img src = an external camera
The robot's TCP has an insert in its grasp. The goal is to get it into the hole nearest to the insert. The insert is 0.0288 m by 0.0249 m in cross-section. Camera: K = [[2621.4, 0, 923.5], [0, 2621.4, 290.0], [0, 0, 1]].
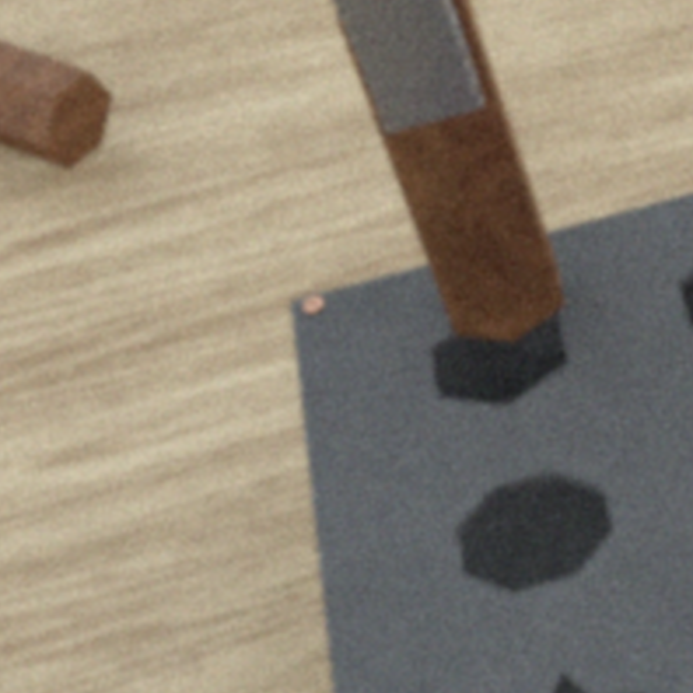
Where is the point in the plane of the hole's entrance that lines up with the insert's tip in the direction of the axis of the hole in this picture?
(512, 316)

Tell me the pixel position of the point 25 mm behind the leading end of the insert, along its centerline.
(476, 214)

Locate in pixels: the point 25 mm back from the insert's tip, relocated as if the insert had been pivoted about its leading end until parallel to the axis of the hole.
(478, 213)

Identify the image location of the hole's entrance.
(498, 355)

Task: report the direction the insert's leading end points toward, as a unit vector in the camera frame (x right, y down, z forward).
[0.15, 0.73, 0.66]

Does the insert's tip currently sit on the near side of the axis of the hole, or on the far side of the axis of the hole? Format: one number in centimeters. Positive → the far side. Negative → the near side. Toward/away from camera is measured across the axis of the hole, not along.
1.1

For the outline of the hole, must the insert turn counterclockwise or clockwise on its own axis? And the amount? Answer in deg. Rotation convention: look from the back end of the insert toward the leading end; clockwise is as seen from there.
2° counterclockwise

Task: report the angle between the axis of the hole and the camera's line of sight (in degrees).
50

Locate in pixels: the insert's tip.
(506, 299)
